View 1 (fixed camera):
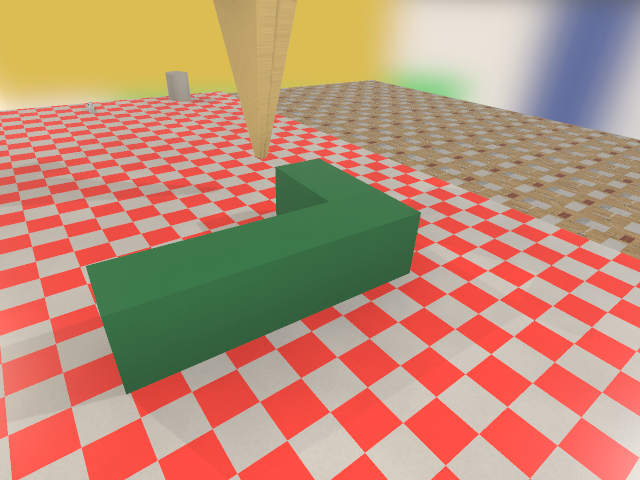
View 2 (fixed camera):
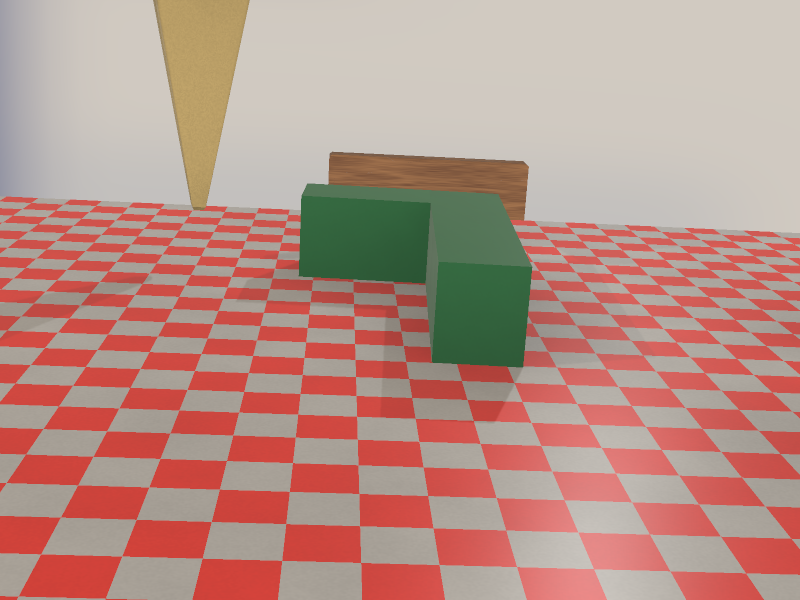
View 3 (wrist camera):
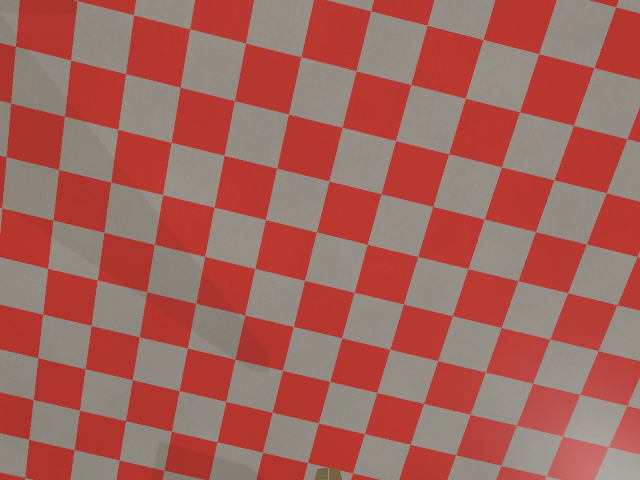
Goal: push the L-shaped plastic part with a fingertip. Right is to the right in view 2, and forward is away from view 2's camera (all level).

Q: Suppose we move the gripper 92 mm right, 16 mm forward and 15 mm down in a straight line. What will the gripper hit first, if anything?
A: The L-shaped plastic part
